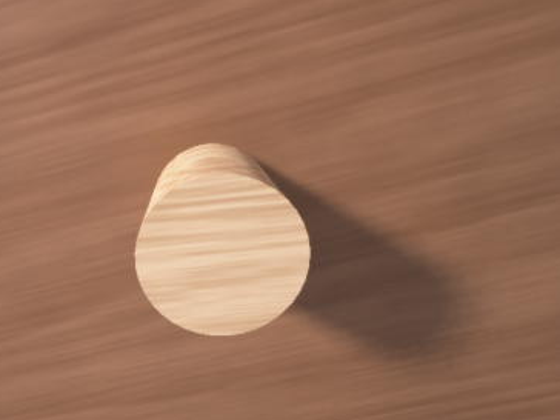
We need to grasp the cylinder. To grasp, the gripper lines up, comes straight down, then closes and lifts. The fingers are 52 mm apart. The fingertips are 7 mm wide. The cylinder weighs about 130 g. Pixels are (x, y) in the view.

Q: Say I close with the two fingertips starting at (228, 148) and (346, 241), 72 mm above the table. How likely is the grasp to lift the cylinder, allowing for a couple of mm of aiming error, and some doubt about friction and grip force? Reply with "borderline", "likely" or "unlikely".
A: unlikely
